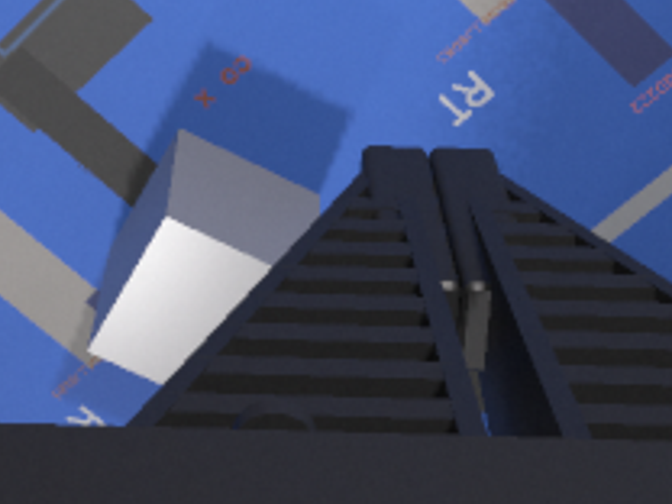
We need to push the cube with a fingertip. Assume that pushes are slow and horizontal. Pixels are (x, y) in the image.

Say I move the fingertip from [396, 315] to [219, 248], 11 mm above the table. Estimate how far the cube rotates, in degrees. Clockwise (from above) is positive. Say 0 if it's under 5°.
0
